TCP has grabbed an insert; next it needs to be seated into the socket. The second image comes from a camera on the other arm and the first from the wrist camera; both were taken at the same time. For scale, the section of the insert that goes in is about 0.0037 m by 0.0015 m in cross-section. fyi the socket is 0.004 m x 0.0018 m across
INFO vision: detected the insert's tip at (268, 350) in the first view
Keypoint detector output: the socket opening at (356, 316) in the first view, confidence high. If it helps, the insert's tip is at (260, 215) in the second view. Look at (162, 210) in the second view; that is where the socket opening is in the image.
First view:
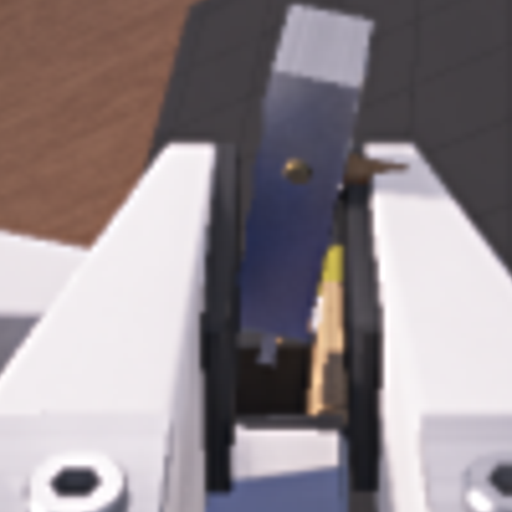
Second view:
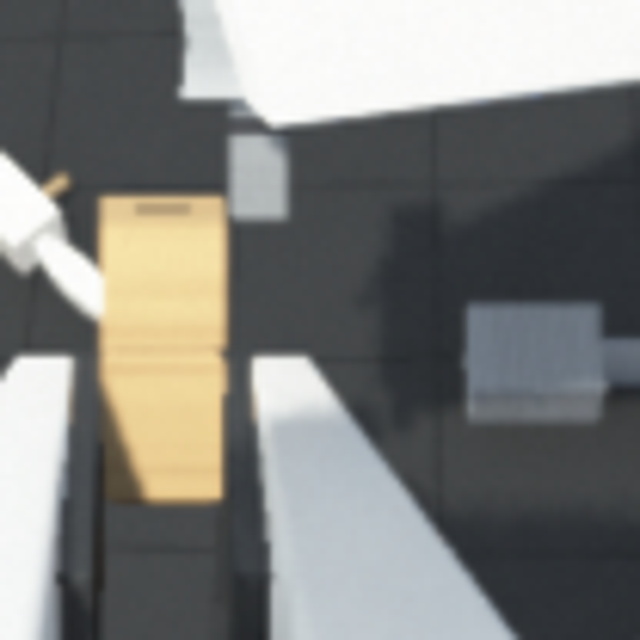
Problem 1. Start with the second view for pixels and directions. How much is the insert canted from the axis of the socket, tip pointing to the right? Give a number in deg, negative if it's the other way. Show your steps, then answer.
Tip at (260, 215)
10 mm back along its center line: (260, 72)
If it were straight, that would be at (263, 73)
The difference has a component of 3.6 px to the left
At about 14.78 px/mm, that's 3.6 / 14.78 = 0.2 mm
Its tail end leans asin(0.2 / 10) = 1° that way, so its tip points to the right
Final answer: 1
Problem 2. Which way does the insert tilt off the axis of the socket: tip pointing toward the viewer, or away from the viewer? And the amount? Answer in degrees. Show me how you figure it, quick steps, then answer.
If it were straight, the insert would be seen about 72° from end-on
It's seen about 75° from end-on
Its tail end leans 75 - 72 = 3° away from the viewer, so its tip points toward the viewer
Final answer: 3° toward
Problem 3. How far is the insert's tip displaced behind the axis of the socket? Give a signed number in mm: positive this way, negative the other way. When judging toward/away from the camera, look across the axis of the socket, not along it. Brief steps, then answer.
The second view: tip at (260, 215), socket at (162, 210)
The first view: tip at (268, 350), socket at (356, 316)
Let g be the gap along the axis, d the offset away from the second view's camera, and s the offset to the right in the second view
s ≈ 7.1 mm
In the second view it looks -0.3 mm out along the axis: 0.95 g + 0.31 d - 0.01 s = -0.3
In the first view it looks -8.5 mm across the axis (right is positive): 0.99 d + 0.12 s = -8.5
Solving: g = 2.8 mm, d = -9.4 mm
Final answer: -9.4
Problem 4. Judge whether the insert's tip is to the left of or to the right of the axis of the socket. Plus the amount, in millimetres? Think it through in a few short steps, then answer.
Tip at (260, 215), socket at (162, 210)
Gap along the axis ≈ 2.8 mm
Pushed straight in, it lands at (259, 253)
Its miss has a component of 96.7 px to the right
Scale that way ≈ 13.68 px/mm
Offset = 96.7 / 13.68 = 7.1 mm
Final answer: 7.1 mm right
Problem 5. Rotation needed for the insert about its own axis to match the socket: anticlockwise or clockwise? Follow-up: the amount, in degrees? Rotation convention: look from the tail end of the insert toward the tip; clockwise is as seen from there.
Can't tell exactly from this view: somewhere between 17° clockwise and 18° anticlockwise. A closer look or another angle would help.
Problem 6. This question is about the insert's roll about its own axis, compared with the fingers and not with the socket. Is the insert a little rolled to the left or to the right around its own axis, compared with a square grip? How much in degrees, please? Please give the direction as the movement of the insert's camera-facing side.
Hard to tell from this view: probably between 36° left and 1° left. I'd look again from closer, or from another side.
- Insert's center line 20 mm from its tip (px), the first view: (292, 220)
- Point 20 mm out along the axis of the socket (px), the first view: (375, 193)
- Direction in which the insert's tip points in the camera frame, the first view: [-0.13, 0.72, 0.68]
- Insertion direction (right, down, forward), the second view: [0.00, 0.91, 0.42]
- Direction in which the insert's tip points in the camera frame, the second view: [0.02, 0.93, 0.36]
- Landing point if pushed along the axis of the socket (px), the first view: (267, 366)
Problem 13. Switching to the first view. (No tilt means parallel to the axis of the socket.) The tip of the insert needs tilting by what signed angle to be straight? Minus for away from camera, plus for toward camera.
-2°
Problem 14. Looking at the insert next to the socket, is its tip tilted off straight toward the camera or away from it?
Its tip is tilted off toward the camera.
